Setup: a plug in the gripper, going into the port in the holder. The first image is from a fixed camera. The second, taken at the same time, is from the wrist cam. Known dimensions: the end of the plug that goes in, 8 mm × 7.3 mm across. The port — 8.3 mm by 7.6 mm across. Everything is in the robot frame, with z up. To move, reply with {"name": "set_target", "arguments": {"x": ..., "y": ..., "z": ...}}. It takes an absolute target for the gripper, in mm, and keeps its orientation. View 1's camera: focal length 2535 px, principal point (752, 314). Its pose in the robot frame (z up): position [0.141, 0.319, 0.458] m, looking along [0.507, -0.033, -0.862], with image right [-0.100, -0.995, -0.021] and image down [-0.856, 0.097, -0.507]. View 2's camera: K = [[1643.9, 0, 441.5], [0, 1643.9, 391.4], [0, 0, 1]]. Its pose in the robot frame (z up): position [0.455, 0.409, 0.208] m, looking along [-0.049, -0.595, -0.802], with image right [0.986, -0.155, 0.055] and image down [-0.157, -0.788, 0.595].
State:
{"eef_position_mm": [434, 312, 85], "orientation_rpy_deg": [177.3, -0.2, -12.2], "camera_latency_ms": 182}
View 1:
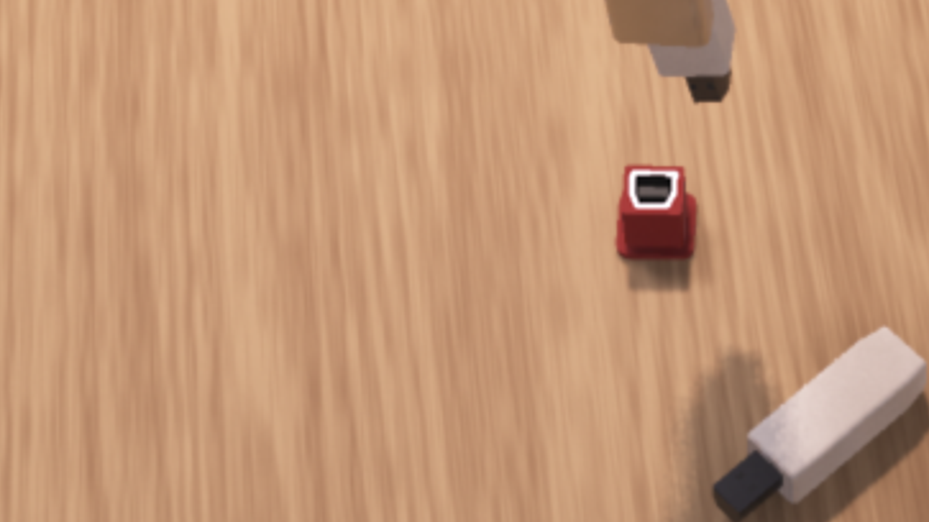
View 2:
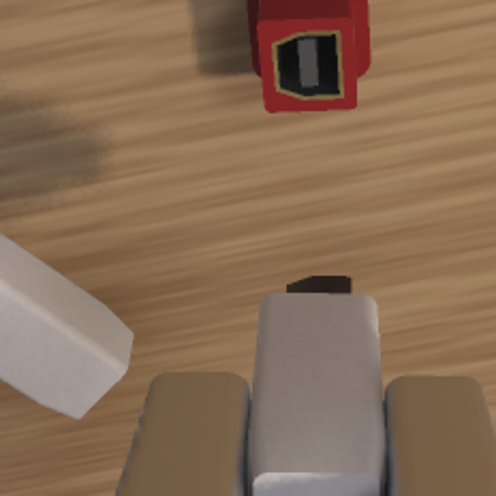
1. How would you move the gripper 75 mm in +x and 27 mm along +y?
{"name": "set_target", "arguments": {"x": 509, "y": 339, "z": 85}}

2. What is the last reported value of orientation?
[177.3, -0.2, -12.2]

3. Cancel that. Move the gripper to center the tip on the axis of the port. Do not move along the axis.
{"name": "set_target", "arguments": {"x": 435, "y": 325, "z": 85}}
